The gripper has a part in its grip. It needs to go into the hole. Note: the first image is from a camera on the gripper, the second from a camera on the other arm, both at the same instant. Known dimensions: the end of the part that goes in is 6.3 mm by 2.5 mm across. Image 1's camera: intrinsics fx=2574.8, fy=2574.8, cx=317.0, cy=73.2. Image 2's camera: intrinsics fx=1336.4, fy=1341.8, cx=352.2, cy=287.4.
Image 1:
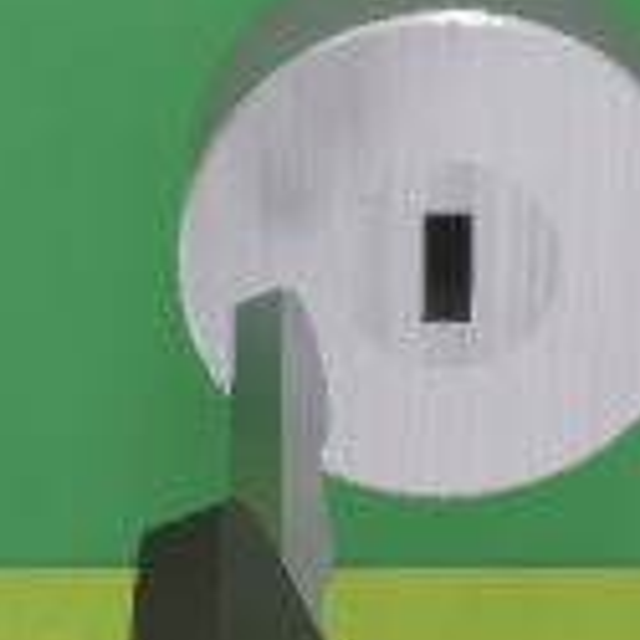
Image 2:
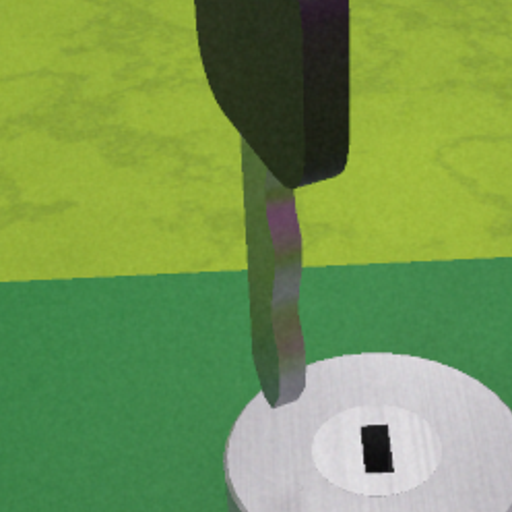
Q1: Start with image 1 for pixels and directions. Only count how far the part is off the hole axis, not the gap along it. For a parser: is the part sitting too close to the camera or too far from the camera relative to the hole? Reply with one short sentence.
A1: It is too close to the camera.
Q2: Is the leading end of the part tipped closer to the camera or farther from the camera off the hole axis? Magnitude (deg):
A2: Closer, 3 deg
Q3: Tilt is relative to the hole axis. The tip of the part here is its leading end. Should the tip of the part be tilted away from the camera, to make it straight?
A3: Yes
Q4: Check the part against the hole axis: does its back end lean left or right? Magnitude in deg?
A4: Right, 1 deg
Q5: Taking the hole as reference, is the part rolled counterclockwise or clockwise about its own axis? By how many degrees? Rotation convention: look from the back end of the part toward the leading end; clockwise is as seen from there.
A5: Counterclockwise, 23 deg
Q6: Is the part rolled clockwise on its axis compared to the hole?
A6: No
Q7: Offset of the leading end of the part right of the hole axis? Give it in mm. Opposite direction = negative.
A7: -8.8
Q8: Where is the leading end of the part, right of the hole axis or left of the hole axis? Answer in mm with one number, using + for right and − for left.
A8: -8.8
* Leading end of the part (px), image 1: [282, 316]
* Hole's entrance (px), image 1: [447, 267]
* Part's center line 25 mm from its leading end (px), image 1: [283, 607]
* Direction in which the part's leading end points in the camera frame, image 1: [-0.01, -0.41, 0.91]
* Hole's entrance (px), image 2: [376, 449]
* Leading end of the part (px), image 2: [280, 398]
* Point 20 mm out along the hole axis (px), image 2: [377, 278]
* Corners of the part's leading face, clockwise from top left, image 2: [263, 396], [288, 387], [297, 400], [272, 409]
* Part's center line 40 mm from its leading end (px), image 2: [265, 2]
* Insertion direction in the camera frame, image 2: [0.01, 0.80, 0.60]
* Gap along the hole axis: 6.7 mm
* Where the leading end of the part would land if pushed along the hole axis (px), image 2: [283, 451]
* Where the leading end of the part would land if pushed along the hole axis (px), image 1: [283, 260]
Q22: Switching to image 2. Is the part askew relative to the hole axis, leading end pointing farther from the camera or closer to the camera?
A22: Farther
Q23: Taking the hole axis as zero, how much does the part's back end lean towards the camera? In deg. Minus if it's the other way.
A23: 3
